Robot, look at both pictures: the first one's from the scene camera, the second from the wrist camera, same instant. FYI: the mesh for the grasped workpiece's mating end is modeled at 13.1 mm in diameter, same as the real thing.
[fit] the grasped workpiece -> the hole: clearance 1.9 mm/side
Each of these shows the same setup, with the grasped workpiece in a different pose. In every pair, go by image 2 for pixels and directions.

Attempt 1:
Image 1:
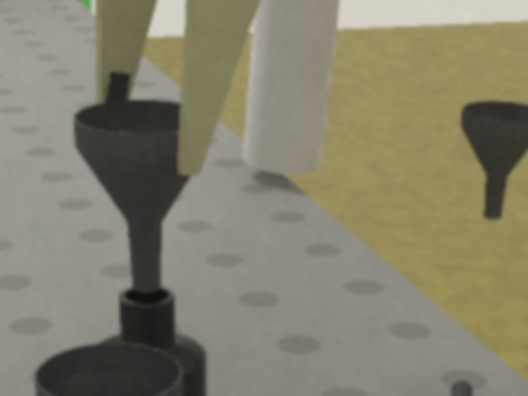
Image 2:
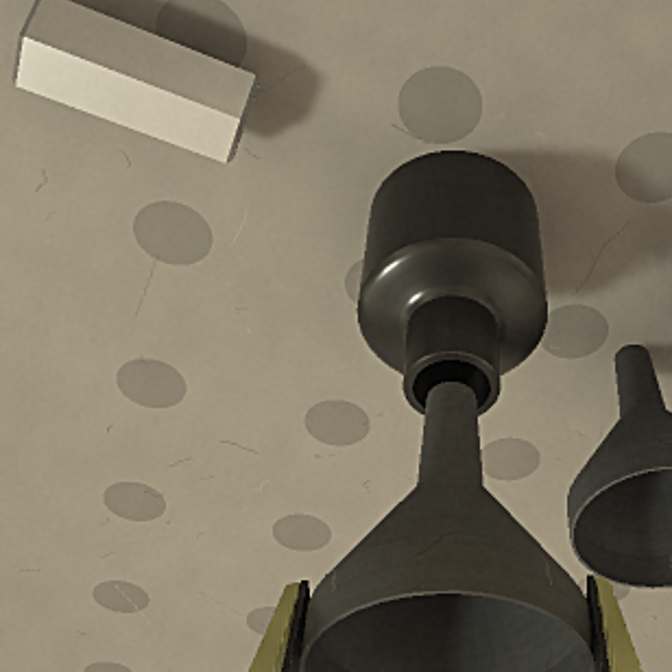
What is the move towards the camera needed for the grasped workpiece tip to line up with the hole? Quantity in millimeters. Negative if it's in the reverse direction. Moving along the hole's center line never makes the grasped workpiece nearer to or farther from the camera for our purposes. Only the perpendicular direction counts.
0.0
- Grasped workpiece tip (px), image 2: (451, 399)
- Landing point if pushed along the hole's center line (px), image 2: (451, 388)
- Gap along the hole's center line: 3.4 mm

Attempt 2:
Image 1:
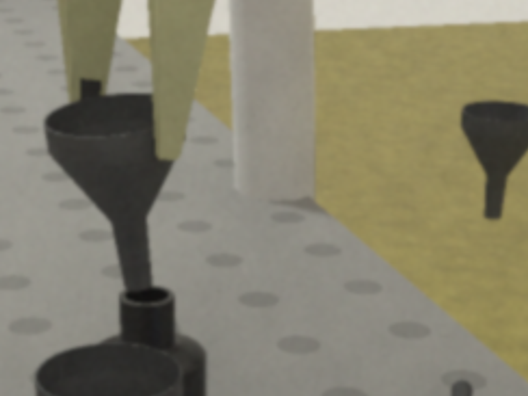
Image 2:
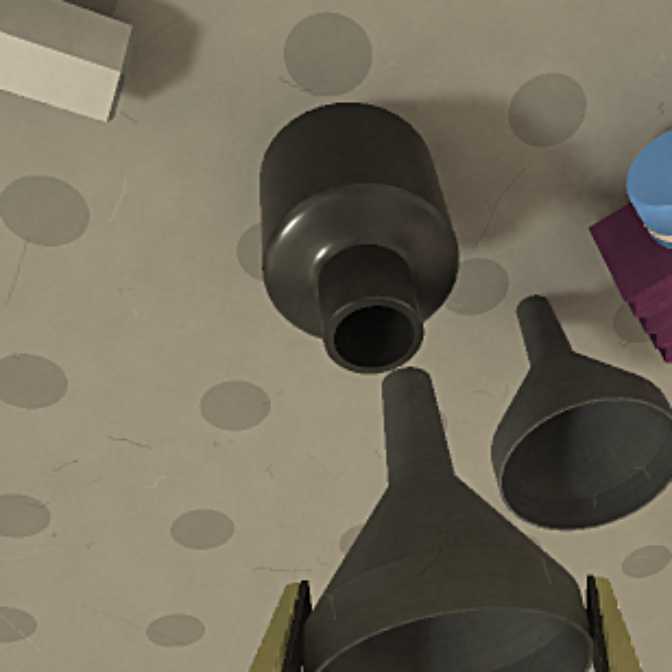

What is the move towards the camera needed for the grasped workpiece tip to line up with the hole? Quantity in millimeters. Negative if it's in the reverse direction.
7.5
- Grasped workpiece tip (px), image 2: (406, 383)
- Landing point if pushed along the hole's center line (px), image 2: (401, 360)
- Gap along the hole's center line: 7.6 mm

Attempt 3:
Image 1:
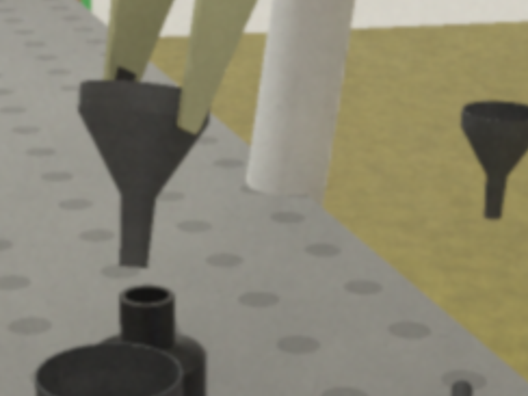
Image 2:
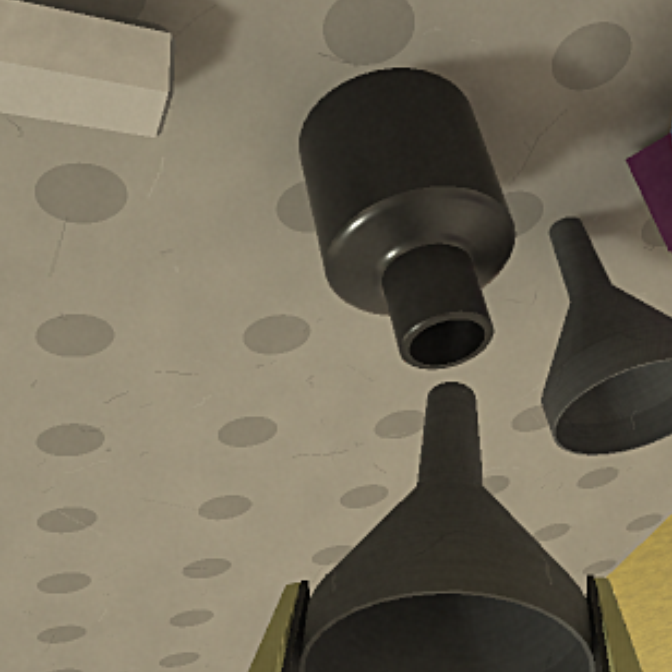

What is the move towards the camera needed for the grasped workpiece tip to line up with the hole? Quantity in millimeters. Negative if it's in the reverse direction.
4.0
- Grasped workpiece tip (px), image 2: (451, 399)
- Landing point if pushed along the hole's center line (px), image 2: (439, 355)
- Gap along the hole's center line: 11.6 mm

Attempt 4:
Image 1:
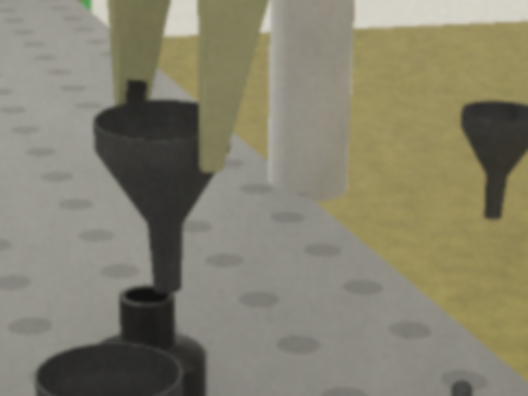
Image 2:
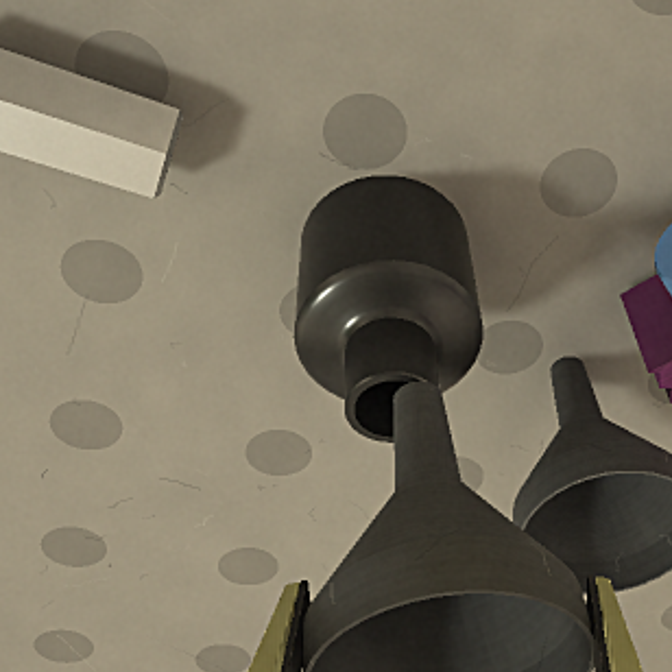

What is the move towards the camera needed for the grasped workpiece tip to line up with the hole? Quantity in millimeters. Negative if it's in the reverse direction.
-5.7
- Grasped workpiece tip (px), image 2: (417, 399)
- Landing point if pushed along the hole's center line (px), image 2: (417, 388)
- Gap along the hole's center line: 3.5 mm
